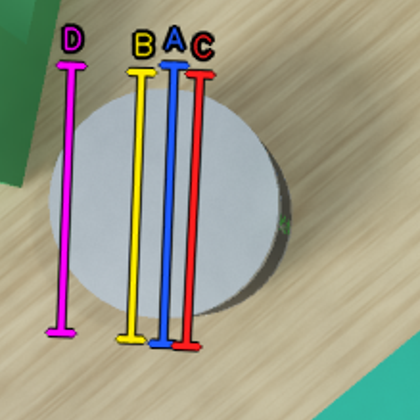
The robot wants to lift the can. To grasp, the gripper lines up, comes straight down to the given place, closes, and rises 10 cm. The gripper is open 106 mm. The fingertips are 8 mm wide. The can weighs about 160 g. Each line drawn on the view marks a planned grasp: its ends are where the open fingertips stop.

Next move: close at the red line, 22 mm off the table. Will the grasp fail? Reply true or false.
false
